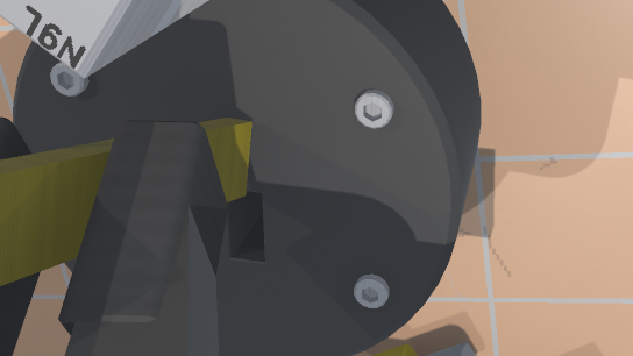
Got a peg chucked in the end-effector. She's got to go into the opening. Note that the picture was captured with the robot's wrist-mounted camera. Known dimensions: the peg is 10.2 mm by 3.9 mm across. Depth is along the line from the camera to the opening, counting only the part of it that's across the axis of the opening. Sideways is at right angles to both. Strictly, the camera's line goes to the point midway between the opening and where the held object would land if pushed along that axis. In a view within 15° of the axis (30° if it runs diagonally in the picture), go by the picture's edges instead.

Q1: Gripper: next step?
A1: Swing the peg's back end 18.1° right and 7.3° to the far side, pivoting on its leading end. Move the peg 7.0 mm right and 10.1 mm to the far side. Then guide it straight in.
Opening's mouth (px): (245,226)
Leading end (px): (236,156)
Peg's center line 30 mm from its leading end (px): (70,202)
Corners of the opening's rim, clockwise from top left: (226,189), (261,193), (264,263), (230,258)
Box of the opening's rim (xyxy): [226, 189, 264, 263]
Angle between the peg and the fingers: 49.7°
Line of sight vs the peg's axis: 33.9°
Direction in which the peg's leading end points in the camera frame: [0.33, -0.06, 0.94]
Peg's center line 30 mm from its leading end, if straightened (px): (121,289)
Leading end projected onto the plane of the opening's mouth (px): (241,150)
